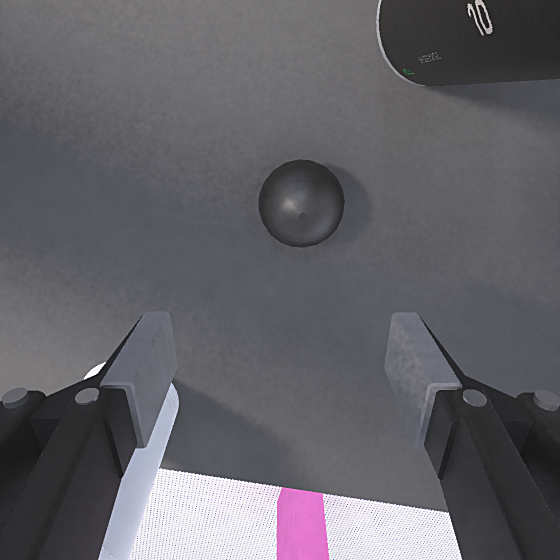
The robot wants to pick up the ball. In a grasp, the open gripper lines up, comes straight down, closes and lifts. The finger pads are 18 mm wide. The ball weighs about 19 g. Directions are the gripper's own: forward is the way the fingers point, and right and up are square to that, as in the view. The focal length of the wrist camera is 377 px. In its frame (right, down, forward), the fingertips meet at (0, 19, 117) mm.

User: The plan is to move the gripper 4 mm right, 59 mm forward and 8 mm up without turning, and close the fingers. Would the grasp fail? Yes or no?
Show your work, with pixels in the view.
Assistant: Open fingertips: (215, 247) and (365, 247)
Their height above the table: 35 mm
Way in: clear.
The fingers overlap it by 3 mm from their tips.
They meet a corner or a slope.
That's too steep for friction to hold.
Answer: Yes

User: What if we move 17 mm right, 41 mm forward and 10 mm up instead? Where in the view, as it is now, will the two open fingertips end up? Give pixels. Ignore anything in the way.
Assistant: (239, 259) and (406, 260)

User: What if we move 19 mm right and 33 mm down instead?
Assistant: (241, 418) and (431, 419)
